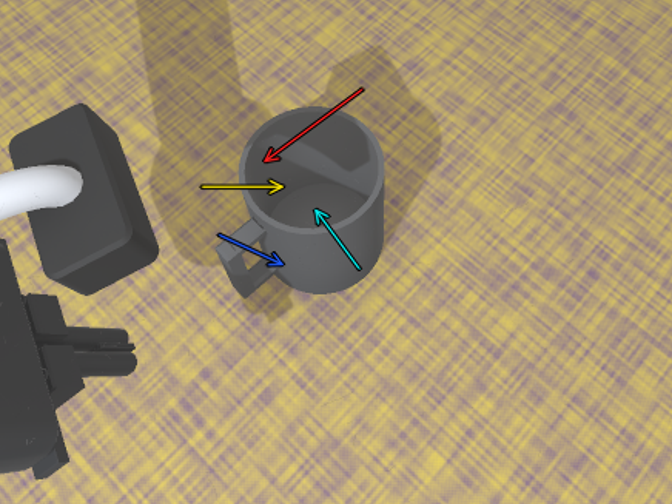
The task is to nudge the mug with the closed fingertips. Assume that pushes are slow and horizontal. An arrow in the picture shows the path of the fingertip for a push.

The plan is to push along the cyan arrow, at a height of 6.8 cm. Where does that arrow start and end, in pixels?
From (359, 268) to (315, 210)

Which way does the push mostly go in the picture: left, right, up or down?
up

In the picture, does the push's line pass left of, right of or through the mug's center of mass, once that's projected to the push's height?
Through it

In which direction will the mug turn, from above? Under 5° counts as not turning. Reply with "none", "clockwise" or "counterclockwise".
none
